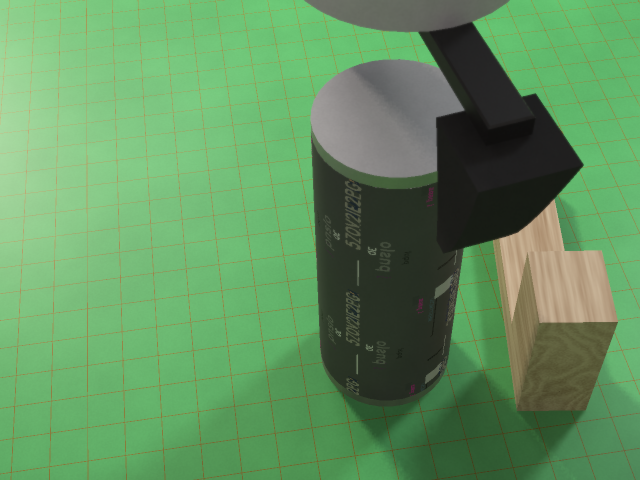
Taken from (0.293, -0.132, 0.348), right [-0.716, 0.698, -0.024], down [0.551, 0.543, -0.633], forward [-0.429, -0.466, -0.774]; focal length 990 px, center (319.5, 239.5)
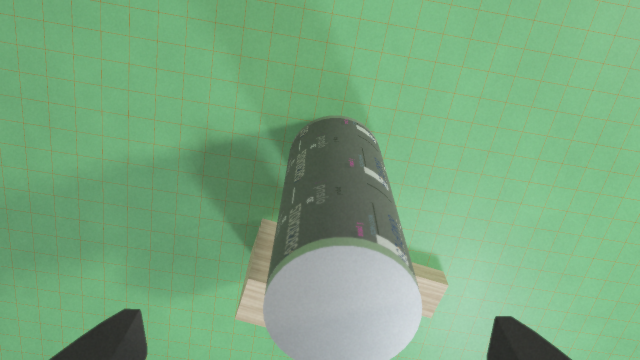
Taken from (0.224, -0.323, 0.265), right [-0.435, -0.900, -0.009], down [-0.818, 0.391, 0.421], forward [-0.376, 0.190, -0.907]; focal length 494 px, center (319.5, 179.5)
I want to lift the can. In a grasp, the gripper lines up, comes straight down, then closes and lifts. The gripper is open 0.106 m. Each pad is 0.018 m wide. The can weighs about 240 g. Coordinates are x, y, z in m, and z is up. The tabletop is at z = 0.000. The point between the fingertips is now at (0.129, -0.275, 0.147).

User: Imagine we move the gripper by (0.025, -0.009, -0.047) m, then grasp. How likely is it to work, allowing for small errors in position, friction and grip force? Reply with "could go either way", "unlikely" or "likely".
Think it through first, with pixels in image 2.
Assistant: Open fingertips: (169, 187) and (455, 193)
Their height above the table: 0.100 m
Way in: clear.
The fingers overlap it by 0.034 m from their tips.
They meet a corner or a slope.
That's too steep for friction to hold.
Answer: unlikely

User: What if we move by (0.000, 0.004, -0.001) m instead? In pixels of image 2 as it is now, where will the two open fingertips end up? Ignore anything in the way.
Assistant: (134, 332) and (475, 338)

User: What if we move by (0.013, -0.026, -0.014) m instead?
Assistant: (205, 241) and (546, 248)

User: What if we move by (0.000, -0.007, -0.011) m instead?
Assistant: (174, 299) and (500, 305)
